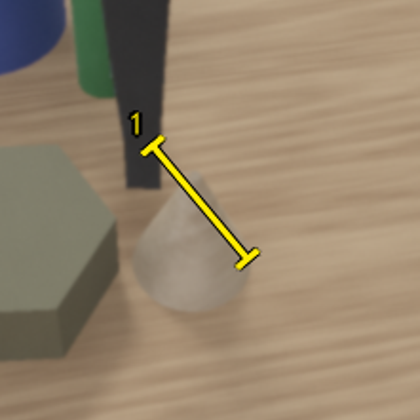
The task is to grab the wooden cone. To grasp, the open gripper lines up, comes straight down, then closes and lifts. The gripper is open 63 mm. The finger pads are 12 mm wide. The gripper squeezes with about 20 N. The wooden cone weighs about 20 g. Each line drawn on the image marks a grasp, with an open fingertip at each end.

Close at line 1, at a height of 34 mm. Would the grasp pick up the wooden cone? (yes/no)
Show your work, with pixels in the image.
Open fingertips: (152, 145) and (247, 258)
Way in: clear.
The fingers overlap it by 19 mm from their tips.
Width at the pads: 19 mm
Once gripped, the pads press on it about 20° from head-on.
Weight: about 20 g
Center of mass: (192, 239), 3 mm horizontally from the middle of where it's gripped
The pads can hold that.
Answer: yes
